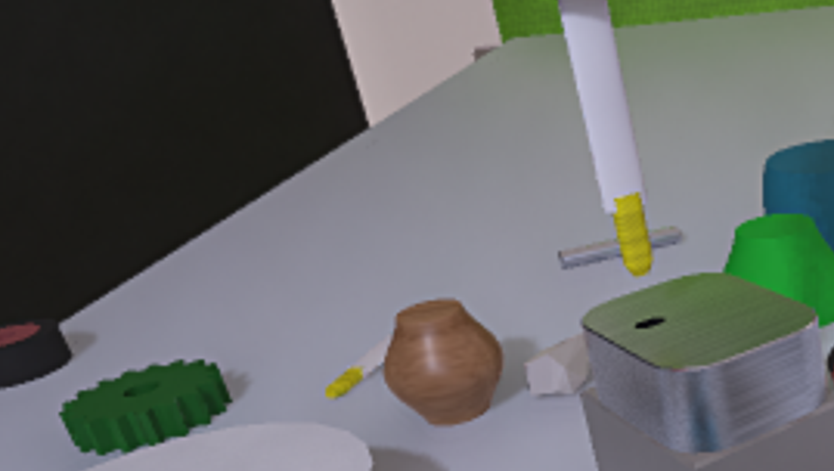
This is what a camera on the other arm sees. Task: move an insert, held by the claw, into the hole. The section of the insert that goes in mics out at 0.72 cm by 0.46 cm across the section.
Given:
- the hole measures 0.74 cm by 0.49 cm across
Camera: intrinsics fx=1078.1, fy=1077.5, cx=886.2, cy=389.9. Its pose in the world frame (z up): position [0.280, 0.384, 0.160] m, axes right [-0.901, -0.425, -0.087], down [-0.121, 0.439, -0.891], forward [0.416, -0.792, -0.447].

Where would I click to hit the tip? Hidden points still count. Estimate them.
(641, 274)

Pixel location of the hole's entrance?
(649, 322)

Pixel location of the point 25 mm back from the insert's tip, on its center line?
(618, 168)

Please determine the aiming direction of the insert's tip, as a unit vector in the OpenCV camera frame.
[0.11, 0.90, 0.43]

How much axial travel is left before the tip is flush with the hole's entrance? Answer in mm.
11.5 mm

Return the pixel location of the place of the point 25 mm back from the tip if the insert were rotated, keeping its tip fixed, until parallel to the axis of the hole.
(620, 168)

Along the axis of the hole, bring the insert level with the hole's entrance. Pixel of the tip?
(650, 320)

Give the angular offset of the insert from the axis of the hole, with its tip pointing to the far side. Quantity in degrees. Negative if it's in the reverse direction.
-1.6

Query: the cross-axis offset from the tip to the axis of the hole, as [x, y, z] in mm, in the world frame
[-1.0, 1.6, 0.0]

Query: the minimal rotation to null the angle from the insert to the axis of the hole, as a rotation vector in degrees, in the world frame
[-1, -2, 0]

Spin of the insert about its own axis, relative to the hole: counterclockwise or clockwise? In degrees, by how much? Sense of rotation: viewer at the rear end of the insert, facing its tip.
Unclear from this view: somewhere between 36.0° clockwise and 10.0° counterclockwise. A closer look or another angle would help.

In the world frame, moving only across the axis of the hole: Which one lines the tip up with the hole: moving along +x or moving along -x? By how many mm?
1.0 mm -x

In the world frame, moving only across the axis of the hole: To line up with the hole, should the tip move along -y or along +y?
+y

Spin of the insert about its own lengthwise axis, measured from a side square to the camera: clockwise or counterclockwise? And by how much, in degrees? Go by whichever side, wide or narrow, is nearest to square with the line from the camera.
Unclear from this view: somewhere between 2.0° counterclockwise and 48.0° counterclockwise. A closer look or another angle would help.
